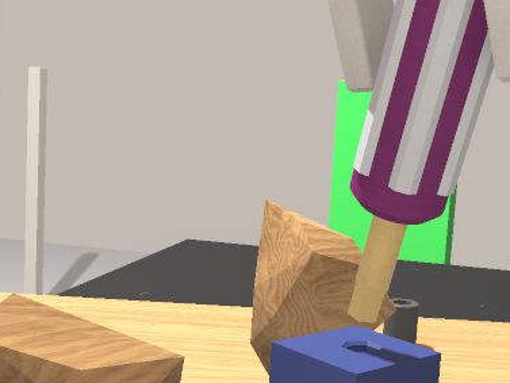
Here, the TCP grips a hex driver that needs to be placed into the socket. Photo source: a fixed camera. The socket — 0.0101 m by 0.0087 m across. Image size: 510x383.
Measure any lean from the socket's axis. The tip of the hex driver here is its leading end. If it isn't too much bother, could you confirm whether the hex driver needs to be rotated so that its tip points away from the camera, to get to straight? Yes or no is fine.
No

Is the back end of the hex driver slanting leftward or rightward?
It slants rightward.

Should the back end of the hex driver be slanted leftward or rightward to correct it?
It should be slanted leftward.
